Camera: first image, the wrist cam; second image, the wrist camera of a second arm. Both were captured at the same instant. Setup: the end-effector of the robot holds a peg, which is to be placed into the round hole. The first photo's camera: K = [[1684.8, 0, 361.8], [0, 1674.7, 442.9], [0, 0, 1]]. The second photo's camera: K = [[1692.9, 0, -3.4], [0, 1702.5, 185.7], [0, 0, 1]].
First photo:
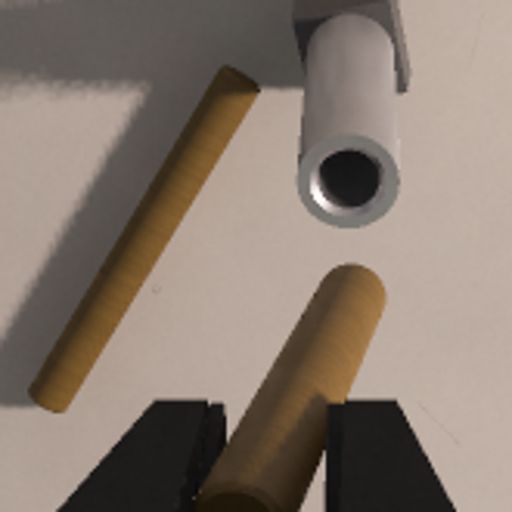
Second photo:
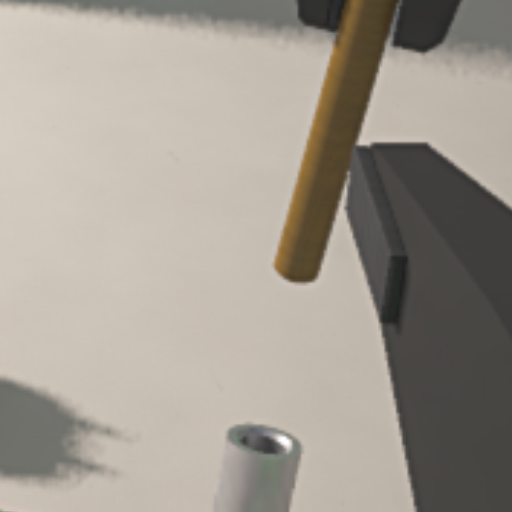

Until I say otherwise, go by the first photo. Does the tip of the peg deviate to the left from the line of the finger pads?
No
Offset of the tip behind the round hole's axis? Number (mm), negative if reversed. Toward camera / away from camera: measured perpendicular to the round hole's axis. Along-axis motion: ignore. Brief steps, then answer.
The first photo: tip at [352, 295], round hole at [348, 182]
The second photo: tip at [295, 272], round hole at [264, 441]
Let g be the gap along the axis, d the offset away from the first photo's camera, and s the offset to the right in the first photo
s ≈ 0.7 mm
In the first photo it looks 11.8 mm out along the axis: 0.41 g + 0.91 d = 11.8
In the second photo it looks 26.6 mm out along the axis: 0.91 g + 0.39 d + 0.11 s = 26.6
Solving: g = 29.2 mm, d = -0.2 mm
=> -0.2
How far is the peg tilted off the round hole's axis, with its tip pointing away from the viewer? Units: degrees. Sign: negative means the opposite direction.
13
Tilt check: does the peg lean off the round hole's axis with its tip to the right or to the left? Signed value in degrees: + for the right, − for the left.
7
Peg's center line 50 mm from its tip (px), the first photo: [269, 463]
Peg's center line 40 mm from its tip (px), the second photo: [359, 45]
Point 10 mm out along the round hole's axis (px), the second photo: [276, 384]
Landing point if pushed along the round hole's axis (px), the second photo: [260, 439]
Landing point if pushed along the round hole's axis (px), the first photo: [353, 181]
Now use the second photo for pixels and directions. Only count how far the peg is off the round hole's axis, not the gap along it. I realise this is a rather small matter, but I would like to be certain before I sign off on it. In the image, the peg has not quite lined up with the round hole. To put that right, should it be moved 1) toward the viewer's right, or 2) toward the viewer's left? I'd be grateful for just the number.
1
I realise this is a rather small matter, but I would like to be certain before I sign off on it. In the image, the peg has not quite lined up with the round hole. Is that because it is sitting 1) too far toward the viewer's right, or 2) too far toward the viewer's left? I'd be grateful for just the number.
2
